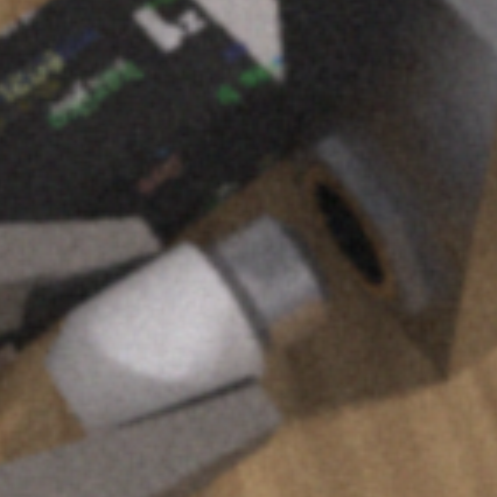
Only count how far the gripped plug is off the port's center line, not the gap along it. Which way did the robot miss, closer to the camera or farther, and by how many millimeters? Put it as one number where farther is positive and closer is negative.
-4 mm
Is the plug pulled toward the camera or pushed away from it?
pulled
